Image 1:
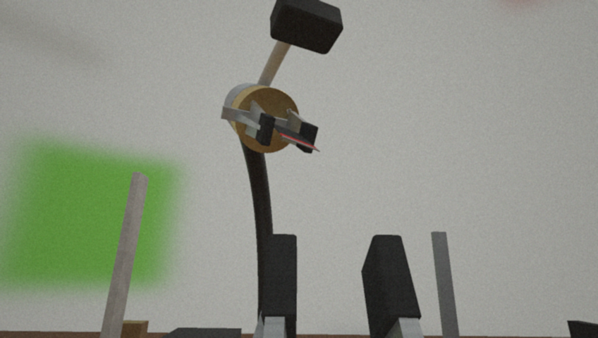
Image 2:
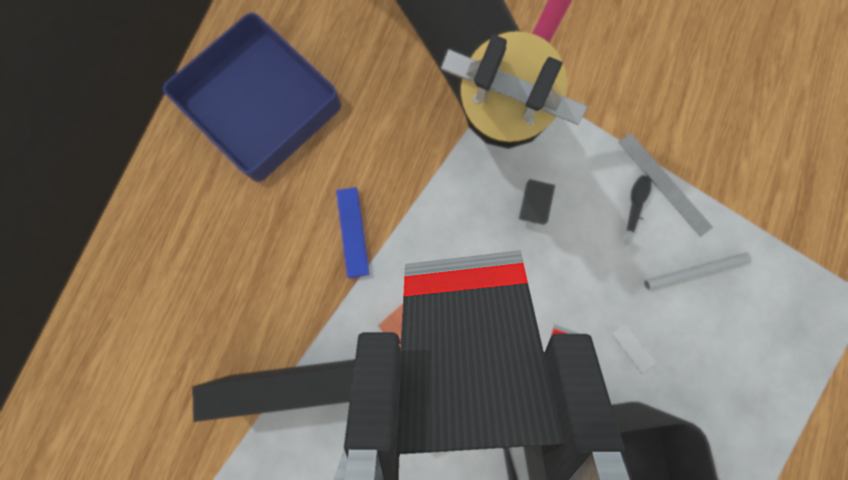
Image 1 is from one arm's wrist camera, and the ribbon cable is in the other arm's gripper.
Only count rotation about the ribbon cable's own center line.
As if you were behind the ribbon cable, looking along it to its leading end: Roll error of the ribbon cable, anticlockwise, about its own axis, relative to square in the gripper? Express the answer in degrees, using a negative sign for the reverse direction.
+10
